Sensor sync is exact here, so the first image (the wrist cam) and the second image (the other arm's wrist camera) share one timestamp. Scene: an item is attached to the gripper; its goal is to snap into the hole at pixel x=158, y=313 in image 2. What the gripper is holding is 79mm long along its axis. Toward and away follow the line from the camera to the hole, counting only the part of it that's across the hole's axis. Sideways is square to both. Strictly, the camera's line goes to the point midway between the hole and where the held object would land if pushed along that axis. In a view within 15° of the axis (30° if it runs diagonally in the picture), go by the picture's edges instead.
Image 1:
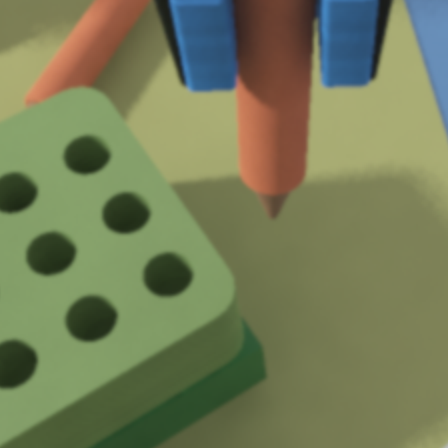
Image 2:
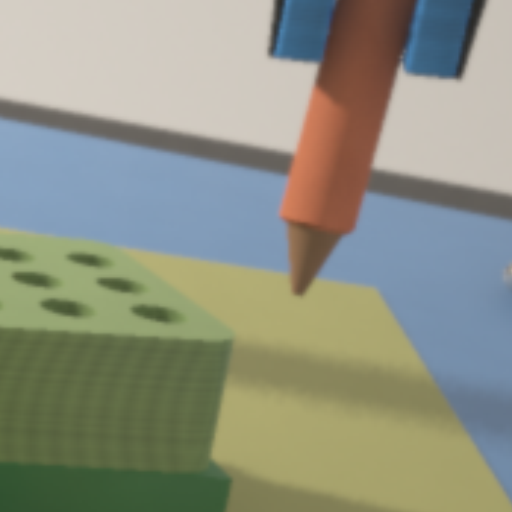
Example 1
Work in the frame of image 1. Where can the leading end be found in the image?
(272, 215)

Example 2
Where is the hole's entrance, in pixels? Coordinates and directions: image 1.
(168, 274)

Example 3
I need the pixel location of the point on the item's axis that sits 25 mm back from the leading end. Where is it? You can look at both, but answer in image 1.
(273, 141)

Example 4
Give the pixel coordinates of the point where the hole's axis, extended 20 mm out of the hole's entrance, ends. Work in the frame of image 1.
(153, 233)

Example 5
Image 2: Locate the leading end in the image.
(297, 295)

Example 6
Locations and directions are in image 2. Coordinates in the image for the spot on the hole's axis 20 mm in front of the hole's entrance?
(174, 228)

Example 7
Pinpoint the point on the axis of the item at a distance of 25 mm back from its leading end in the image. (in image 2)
(326, 184)

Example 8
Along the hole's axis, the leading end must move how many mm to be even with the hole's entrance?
7.8 mm

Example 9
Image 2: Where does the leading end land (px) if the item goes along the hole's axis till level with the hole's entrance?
(289, 328)

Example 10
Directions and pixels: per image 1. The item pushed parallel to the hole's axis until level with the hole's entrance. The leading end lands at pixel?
(273, 231)

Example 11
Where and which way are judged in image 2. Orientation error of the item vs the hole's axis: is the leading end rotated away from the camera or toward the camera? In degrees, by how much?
8° toward

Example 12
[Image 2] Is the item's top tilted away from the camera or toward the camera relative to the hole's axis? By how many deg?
8° away

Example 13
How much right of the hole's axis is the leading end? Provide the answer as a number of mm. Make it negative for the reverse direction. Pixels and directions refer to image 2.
26.3

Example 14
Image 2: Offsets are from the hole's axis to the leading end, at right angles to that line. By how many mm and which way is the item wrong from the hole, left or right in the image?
26.3 mm right

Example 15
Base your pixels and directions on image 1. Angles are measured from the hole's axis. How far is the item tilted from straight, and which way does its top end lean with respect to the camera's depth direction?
7 degrees, top end away from the camera

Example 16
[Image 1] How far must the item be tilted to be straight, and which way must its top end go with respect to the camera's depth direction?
7 degrees, top end toward the camera
